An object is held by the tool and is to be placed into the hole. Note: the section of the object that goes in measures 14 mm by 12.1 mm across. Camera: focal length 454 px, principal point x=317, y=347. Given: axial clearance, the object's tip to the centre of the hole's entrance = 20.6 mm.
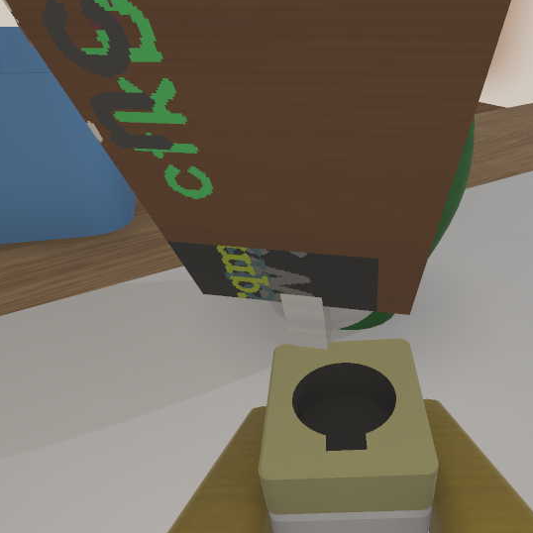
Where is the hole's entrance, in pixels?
x=343, y=396
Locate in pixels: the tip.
x=326, y=281
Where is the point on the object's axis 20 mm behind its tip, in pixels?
x=304, y=60
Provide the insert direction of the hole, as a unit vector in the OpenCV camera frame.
[0.07, 0.78, 0.63]
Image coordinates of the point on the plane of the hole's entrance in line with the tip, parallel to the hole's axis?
x=336, y=424
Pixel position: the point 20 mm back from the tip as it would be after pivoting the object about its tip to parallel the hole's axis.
x=308, y=29
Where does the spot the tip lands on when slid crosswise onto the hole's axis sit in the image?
x=336, y=257
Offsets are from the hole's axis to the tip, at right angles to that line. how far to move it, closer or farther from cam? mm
farther, 4.7 mm
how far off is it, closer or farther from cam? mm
closer, 4.7 mm
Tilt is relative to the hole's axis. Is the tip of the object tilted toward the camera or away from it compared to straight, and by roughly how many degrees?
Away from the camera, 19°
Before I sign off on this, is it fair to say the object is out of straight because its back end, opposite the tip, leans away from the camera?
No
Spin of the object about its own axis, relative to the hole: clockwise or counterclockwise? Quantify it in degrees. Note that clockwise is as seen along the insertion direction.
clockwise, 12°
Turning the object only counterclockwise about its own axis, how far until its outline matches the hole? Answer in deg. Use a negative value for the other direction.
12
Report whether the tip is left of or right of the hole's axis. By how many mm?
left, 1.2 mm
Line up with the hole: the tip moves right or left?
right
